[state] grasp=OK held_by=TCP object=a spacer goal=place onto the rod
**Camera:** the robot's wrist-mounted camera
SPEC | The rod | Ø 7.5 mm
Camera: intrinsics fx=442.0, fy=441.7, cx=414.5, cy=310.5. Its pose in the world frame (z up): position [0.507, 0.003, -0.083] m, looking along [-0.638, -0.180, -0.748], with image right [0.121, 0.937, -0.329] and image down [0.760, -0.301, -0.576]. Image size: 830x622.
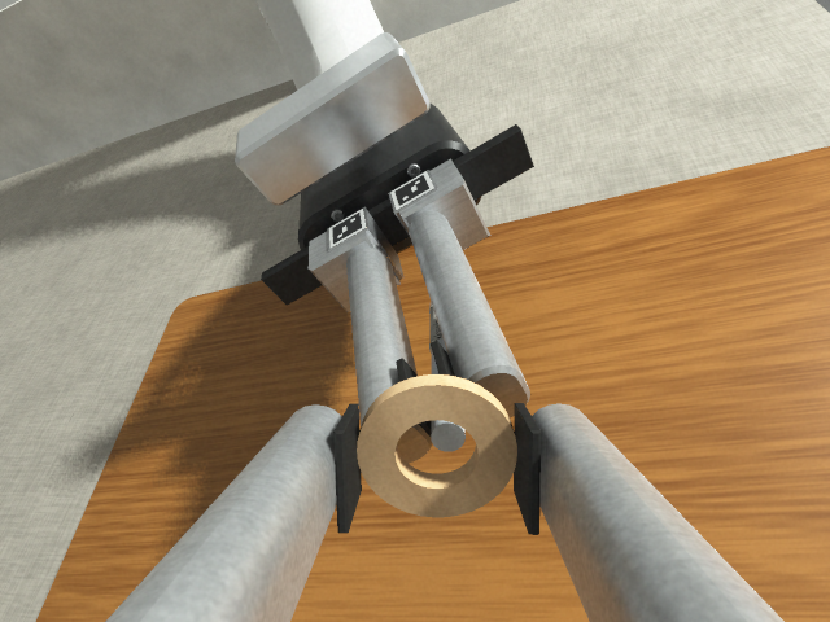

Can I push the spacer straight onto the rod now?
Yes. It's lined up and straight, so guide it straight on.

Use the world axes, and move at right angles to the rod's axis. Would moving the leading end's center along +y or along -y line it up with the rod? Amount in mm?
+y, 2 mm

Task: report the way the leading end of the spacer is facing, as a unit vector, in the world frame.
[-0.86, -0.03, -0.51]

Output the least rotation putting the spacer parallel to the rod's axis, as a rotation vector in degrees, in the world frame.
[0, 1, 0]

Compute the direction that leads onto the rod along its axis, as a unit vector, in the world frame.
[-0.86, -0.03, -0.50]
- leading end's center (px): [436, 441]
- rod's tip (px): [448, 437]
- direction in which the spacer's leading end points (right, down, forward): [0.04, -0.35, 0.94]
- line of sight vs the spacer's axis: 37 degrees
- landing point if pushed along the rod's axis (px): [436, 437]
